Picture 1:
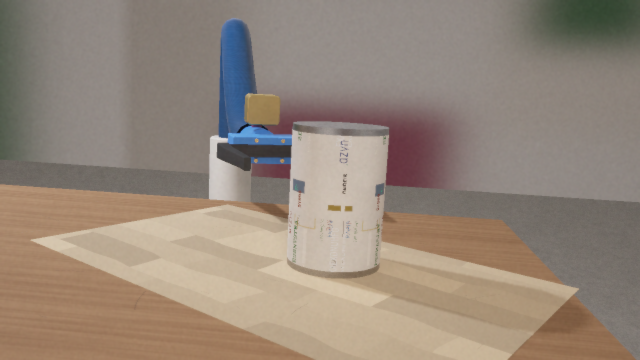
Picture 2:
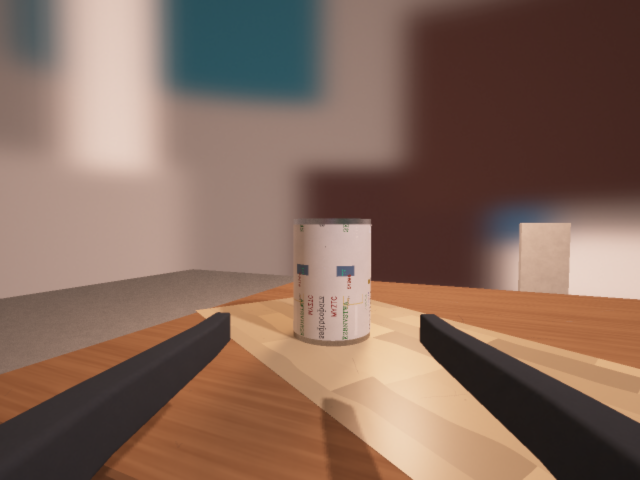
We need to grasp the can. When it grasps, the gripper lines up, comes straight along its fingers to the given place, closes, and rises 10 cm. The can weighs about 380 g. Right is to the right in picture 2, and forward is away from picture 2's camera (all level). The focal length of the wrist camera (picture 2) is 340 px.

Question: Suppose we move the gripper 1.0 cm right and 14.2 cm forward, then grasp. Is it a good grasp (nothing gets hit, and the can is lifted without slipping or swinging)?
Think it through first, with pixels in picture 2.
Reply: Open fingertips: [283, 280] and [384, 280]
Their height above the table: 5.5 cm
Way in: clear.
The fingers overlap it by 1.3 cm from their tips.
They only catch its edge, so the first finger pushes it aside.
Answer: No
